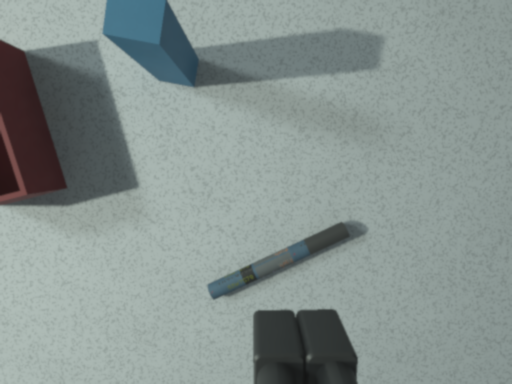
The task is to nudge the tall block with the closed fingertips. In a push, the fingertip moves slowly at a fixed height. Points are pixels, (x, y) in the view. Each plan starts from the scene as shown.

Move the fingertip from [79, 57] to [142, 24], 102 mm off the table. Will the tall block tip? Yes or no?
Yes

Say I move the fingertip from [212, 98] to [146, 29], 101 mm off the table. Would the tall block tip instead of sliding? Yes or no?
Yes
